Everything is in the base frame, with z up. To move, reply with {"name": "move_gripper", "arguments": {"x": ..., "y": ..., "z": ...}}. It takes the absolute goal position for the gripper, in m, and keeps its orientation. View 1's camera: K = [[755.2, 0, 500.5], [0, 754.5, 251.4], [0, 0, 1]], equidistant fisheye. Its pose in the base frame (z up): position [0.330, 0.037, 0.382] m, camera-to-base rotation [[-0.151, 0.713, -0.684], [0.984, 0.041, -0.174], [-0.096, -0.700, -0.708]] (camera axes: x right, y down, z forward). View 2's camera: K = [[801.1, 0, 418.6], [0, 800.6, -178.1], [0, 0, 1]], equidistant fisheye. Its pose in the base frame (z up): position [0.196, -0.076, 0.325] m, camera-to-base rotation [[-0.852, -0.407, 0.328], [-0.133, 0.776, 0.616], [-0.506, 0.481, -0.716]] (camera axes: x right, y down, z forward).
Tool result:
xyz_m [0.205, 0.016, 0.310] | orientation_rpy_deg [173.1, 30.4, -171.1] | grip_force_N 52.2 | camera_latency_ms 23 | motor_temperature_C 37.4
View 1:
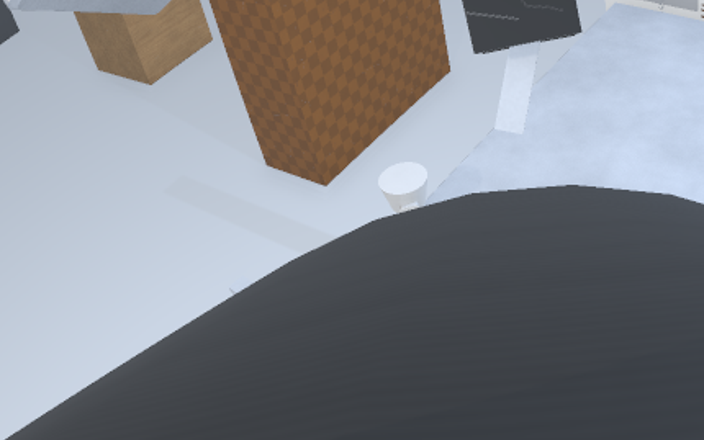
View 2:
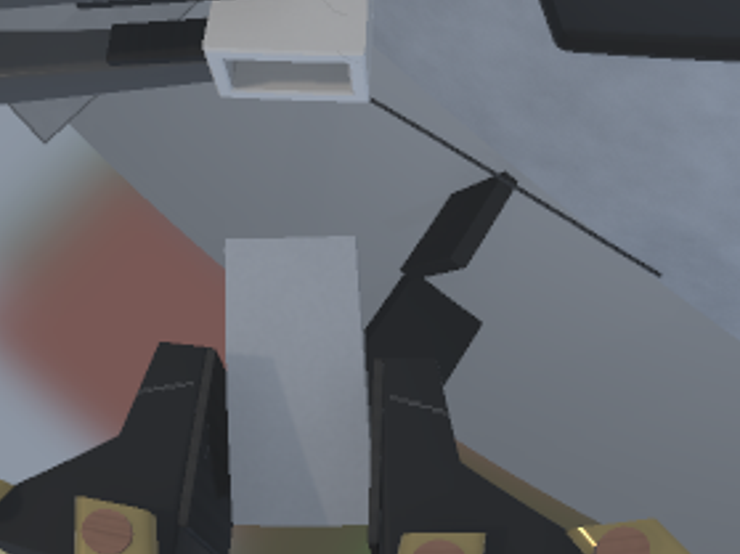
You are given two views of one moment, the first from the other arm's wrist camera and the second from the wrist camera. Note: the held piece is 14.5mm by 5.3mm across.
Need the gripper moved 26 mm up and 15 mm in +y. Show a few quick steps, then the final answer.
Now at [0.205, 0.016, 0.310]
Move by [0.000, 0.015, 0.026]
x: 0.205 + 0.000 = 0.205
y: 0.016 + 0.015 = 0.031
z: 0.310 + 0.026 = 0.336
Final answer: {"name": "move_gripper", "arguments": {"x": 0.205, "y": 0.031, "z": 0.336}}
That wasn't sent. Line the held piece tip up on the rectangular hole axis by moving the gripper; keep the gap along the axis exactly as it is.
{"name": "move_gripper", "arguments": {"x": 0.207, "y": 0.019, "z": 0.311}}
